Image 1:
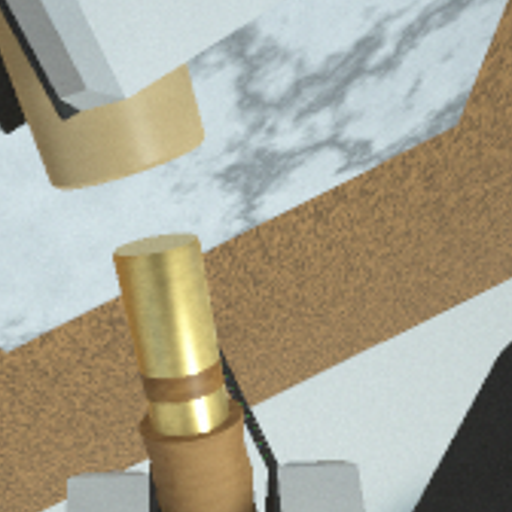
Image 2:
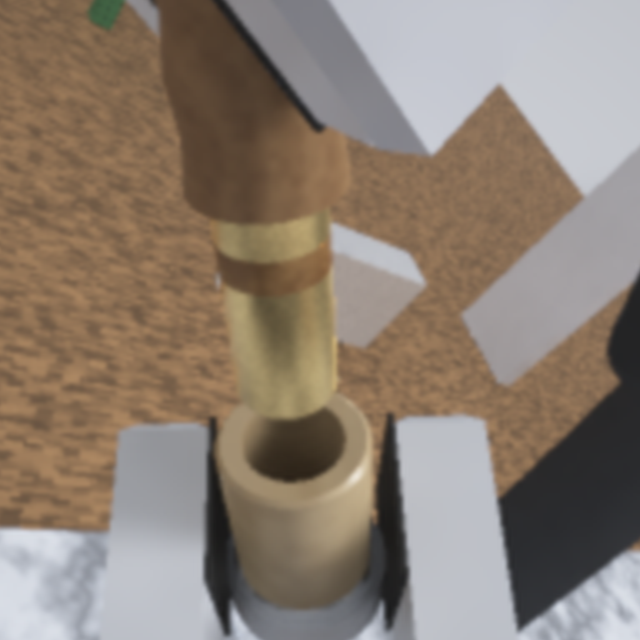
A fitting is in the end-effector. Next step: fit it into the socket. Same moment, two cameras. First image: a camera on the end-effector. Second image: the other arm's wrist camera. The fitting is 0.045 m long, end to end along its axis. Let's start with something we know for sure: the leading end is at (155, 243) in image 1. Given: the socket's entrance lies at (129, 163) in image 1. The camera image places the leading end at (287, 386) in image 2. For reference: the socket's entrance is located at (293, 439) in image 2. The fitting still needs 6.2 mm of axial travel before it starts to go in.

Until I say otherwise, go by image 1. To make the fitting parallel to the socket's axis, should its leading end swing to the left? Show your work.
Leading end at (155, 243)
20 mm back along its center line: (198, 459)
If it were straight, that would be at (220, 449)
The difference has a component of 23.7 px to the left
At about 10.46 px/mm, that's 23.7 / 10.46 = 2.3 mm
Its tail end leans asin(2.3 / 20) = 7° that way, so its leading end points to the right
=> yes

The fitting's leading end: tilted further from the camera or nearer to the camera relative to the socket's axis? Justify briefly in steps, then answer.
Leading end at (155, 243)
20 mm back along its center line: (198, 459)
If it were straight, that would be at (220, 449)
The difference has a component of 3.7 px nearer to the camera
At about 5.1 px/mm, that's 3.7 / 5.1 = 0.7 mm
Its tail end leans asin(0.7 / 20) = 2° that way, so its leading end points further from the camera
=> further
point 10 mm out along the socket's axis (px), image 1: (169, 288)
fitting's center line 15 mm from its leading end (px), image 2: (267, 192)
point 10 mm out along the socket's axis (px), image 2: (283, 348)
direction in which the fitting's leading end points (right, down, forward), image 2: [0.06, 0.71, 0.70]
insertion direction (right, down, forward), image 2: [0.05, 0.62, 0.78]
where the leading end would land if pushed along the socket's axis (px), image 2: (292, 440)
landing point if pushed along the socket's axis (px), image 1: (129, 163)

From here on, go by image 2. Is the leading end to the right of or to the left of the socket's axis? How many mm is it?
0.0 mm
